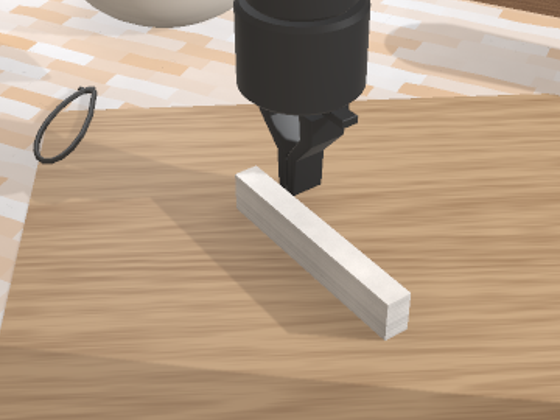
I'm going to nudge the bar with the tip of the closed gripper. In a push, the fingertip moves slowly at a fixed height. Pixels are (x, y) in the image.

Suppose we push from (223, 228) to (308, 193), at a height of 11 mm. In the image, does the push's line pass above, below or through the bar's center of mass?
Above it

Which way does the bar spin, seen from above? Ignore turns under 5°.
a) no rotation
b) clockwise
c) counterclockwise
b
